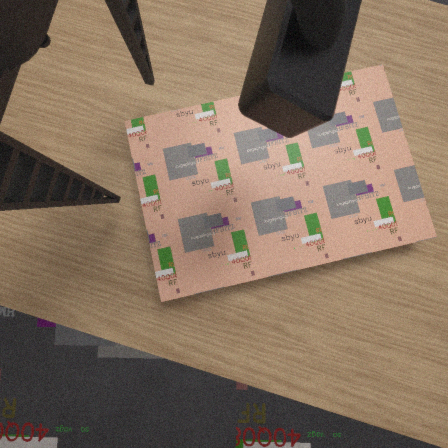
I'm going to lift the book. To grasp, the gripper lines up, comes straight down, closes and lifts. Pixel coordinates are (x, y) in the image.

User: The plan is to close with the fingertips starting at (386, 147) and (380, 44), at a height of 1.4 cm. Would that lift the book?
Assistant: No
